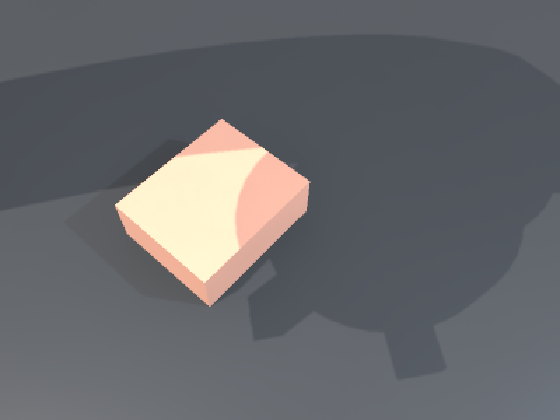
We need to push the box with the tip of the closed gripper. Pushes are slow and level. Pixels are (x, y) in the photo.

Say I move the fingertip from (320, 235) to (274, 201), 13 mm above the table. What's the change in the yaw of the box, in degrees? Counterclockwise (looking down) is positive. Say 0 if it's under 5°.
19
